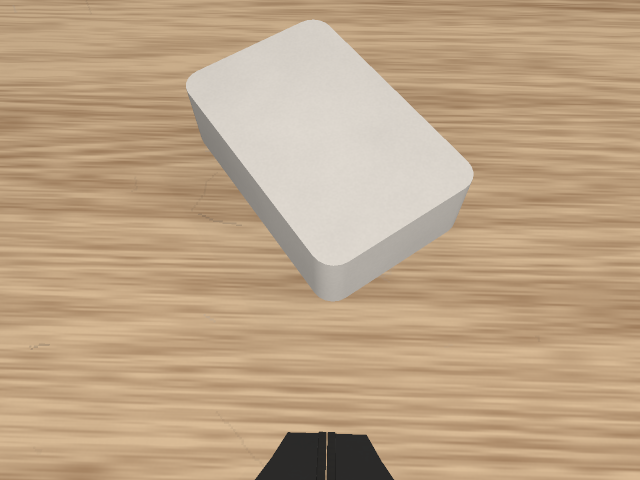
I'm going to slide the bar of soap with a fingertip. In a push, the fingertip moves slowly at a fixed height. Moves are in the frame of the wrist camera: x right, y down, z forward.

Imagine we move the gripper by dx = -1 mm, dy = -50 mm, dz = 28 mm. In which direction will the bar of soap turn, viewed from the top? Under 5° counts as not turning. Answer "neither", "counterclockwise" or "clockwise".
neither

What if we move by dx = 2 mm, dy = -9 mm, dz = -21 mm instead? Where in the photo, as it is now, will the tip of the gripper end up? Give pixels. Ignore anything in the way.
(341, 447)

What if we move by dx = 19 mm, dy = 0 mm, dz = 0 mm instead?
(411, 448)
